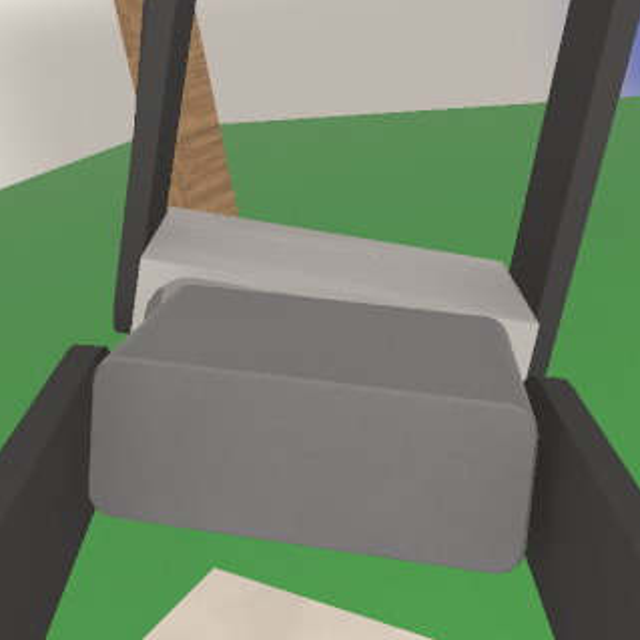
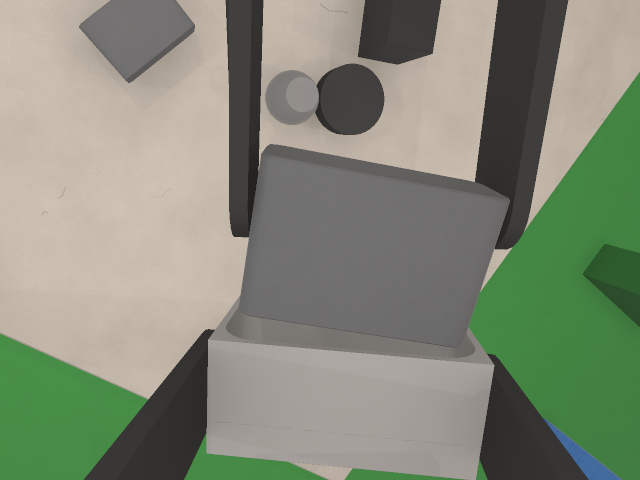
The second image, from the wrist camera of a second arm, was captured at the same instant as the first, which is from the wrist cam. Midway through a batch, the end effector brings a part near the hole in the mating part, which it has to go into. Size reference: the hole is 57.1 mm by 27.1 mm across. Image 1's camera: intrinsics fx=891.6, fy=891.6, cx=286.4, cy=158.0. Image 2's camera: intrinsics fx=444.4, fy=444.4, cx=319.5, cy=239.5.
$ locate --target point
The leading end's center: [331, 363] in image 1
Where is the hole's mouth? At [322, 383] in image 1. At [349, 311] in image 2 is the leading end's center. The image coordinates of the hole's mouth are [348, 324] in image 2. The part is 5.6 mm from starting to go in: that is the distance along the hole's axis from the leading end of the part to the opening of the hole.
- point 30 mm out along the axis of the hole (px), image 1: [323, 500]
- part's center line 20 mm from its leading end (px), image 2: [369, 229]
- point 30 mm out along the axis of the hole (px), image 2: [359, 202]
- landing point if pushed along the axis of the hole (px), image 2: [347, 334]
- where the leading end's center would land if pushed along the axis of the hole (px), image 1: [331, 346]
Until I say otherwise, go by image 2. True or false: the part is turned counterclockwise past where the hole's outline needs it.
True
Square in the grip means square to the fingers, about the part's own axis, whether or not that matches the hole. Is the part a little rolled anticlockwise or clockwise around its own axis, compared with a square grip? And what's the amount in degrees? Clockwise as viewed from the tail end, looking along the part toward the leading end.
0 degrees
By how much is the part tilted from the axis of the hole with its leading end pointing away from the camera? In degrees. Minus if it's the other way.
5
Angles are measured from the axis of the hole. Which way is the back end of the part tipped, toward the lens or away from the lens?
Toward the lens
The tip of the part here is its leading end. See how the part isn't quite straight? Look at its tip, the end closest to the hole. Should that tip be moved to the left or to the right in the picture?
Right
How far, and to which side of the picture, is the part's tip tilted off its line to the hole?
7° to the left
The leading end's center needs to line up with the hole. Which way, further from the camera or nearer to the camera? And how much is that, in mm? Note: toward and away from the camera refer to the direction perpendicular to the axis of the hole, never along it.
6 mm further
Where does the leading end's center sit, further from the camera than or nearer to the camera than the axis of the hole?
nearer
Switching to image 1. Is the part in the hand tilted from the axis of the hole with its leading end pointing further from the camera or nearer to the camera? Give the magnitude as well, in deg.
7 degrees further
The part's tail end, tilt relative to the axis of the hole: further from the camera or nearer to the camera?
nearer
